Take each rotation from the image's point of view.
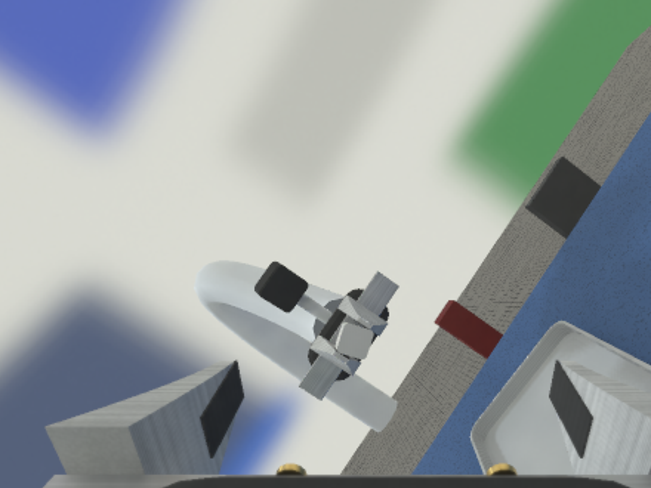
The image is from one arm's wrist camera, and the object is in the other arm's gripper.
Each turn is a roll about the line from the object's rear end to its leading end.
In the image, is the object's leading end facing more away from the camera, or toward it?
toward

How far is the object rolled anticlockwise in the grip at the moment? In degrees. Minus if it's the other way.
17
